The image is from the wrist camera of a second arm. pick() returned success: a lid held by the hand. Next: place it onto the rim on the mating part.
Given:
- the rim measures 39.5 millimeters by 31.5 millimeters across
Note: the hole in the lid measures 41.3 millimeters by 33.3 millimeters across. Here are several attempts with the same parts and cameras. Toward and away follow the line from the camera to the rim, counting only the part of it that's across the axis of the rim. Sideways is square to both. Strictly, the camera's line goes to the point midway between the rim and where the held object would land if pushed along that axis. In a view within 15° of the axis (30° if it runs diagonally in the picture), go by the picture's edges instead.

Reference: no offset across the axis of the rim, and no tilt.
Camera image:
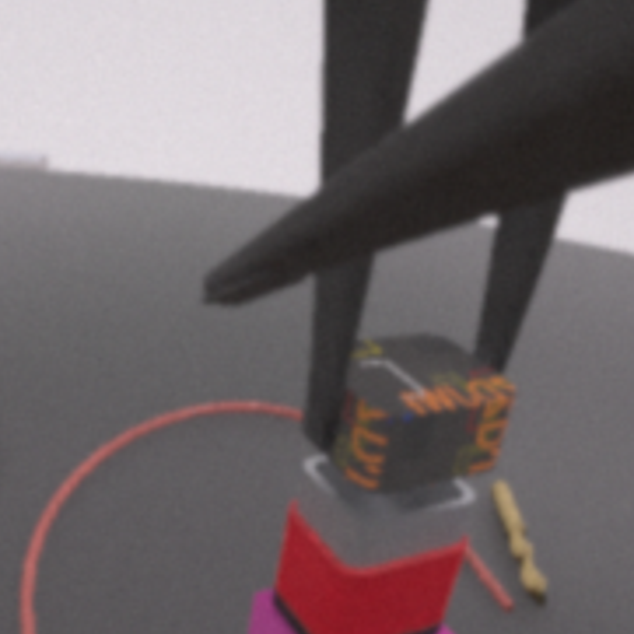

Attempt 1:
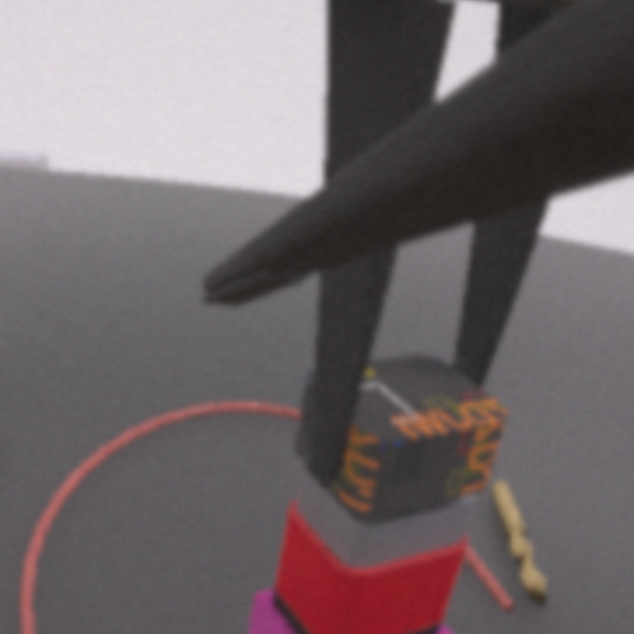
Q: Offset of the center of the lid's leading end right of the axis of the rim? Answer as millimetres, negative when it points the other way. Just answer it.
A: -0.5
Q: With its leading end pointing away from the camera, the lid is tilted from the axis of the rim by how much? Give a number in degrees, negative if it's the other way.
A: 0.2
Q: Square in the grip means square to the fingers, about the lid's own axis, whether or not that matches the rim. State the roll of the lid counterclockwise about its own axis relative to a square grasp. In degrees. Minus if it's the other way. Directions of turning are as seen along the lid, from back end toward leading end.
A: -12.9
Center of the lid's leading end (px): (391, 466)
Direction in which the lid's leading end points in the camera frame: [-0.06, 0.82, 0.58]

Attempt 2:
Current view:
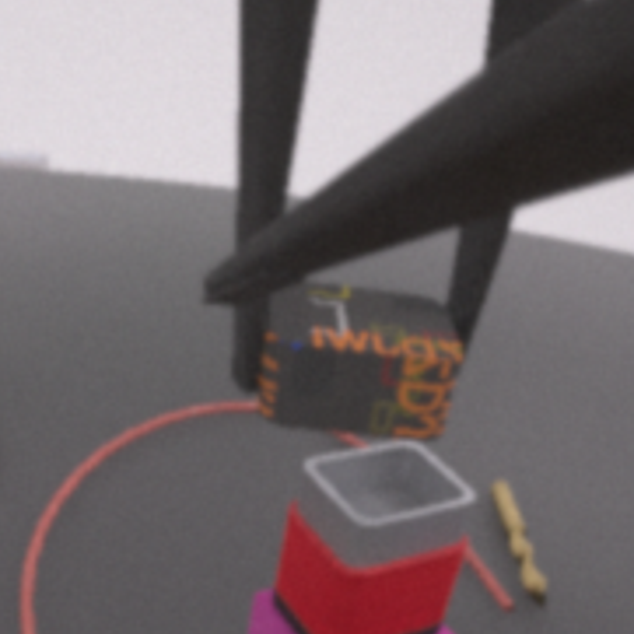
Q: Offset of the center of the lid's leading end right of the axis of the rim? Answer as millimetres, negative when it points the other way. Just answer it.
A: -14.9
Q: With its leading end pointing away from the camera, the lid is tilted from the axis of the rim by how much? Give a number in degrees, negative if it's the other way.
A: 0.8
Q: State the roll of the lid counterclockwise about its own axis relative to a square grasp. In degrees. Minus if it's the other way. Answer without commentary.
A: -22.4
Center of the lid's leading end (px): (348, 396)
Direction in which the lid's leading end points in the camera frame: [-0.05, 0.81, 0.58]

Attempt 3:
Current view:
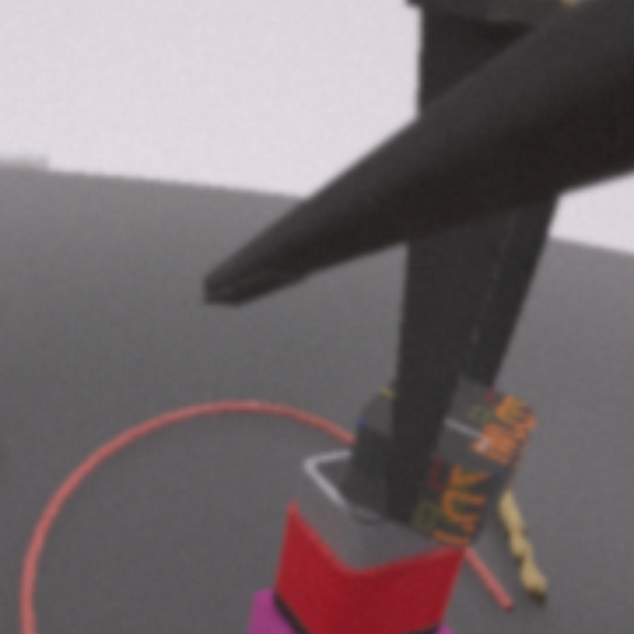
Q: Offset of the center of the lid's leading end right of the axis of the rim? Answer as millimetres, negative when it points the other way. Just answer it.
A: 10.6
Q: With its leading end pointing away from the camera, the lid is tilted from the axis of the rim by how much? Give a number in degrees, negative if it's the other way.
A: 0.3
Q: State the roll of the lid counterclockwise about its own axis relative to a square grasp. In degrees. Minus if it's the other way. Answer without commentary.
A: 0.0
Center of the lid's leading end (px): (430, 485)
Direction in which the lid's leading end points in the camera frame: [-0.11, 0.80, 0.59]
